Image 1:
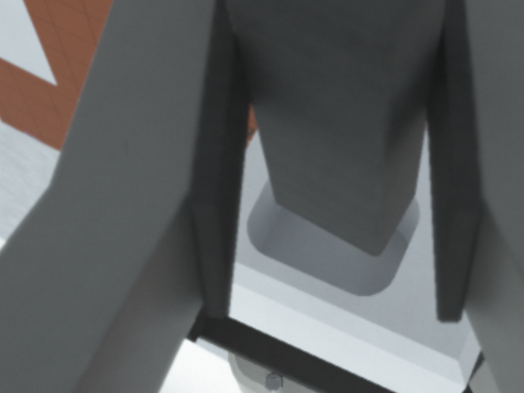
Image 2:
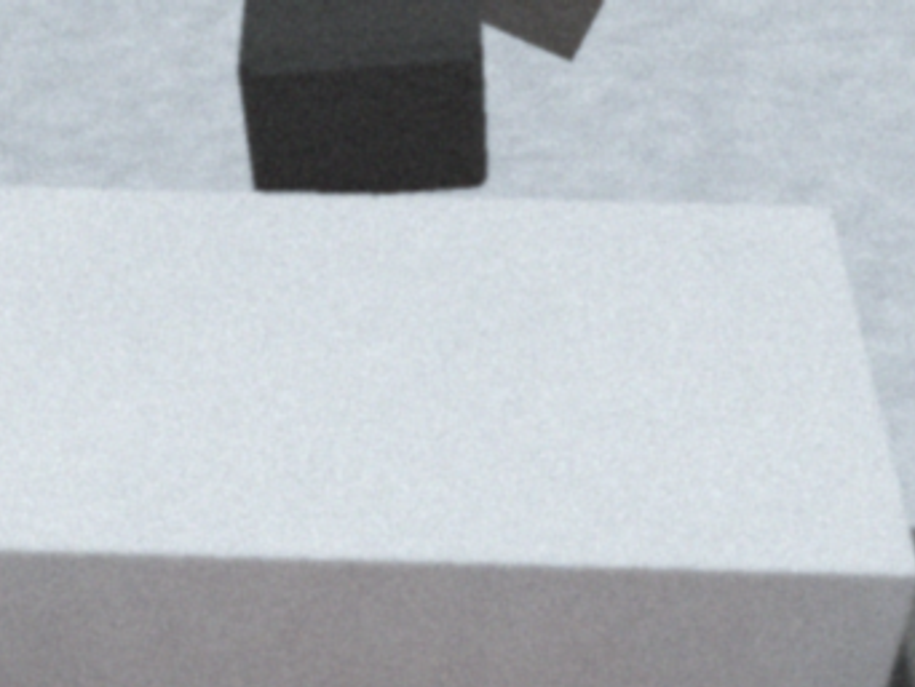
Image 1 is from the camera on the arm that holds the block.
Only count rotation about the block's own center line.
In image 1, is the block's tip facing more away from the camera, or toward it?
away

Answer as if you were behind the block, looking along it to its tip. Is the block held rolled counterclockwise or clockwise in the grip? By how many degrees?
clockwise, 28.6°
